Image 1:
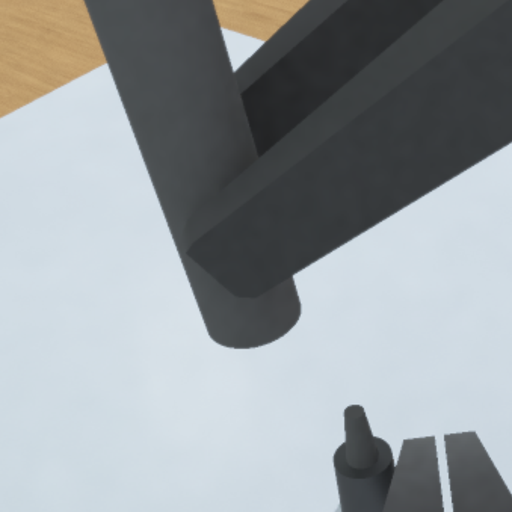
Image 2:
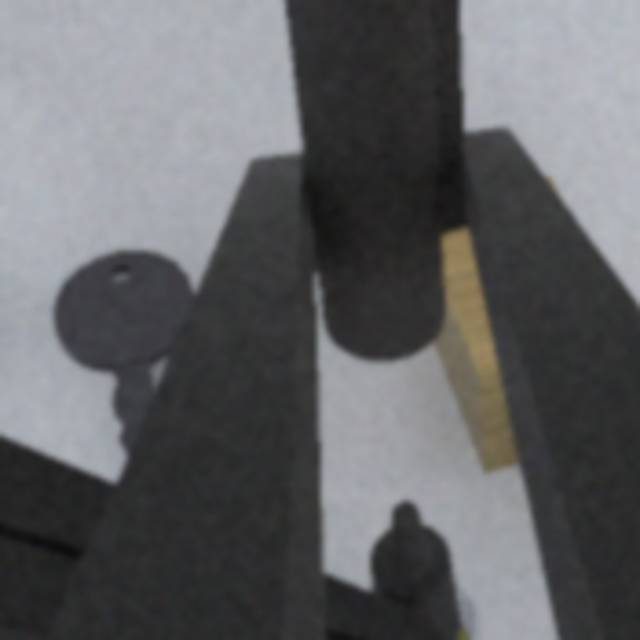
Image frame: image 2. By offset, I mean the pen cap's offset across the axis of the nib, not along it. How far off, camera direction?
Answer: 10.1 mm too far from the camera.

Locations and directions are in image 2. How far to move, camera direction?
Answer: 10.1 mm toward the camera.

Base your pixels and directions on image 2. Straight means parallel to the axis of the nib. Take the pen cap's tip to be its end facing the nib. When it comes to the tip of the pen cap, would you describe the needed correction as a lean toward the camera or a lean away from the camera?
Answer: Away

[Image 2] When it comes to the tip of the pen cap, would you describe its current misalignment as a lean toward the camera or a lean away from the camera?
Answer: Toward
